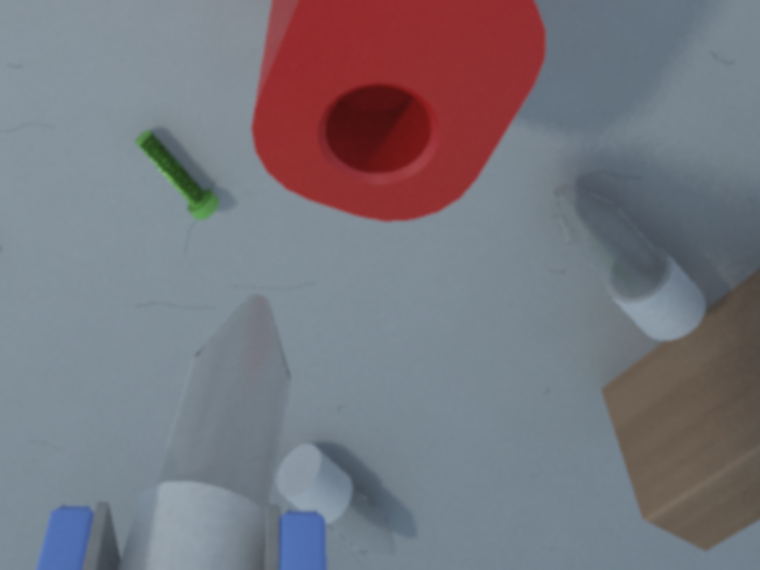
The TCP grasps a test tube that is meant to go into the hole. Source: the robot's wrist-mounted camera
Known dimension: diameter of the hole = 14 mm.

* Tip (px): (258, 301)
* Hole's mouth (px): (378, 135)
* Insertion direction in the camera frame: [0.08, -0.52, 0.85]
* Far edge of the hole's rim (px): (375, 178)
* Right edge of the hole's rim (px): (431, 137)
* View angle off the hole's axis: 33°
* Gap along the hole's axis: 20 mm
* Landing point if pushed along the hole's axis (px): (270, 197)
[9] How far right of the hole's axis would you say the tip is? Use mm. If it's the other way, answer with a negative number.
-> -14
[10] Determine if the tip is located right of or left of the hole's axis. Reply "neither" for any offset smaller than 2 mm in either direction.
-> Left
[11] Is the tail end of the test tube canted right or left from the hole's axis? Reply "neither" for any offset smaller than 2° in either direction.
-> Left
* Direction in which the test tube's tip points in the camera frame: [0.19, -0.61, 0.77]
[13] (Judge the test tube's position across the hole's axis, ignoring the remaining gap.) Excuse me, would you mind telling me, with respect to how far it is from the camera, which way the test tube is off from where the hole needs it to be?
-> Too far from the camera
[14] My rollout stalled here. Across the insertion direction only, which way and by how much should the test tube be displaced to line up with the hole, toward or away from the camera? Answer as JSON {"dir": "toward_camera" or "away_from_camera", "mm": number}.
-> {"dir": "toward_camera", "mm": 11}
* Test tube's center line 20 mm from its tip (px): (221, 455)
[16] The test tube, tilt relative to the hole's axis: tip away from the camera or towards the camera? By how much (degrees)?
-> 7° towards
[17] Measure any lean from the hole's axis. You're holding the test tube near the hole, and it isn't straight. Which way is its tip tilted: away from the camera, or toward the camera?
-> toward
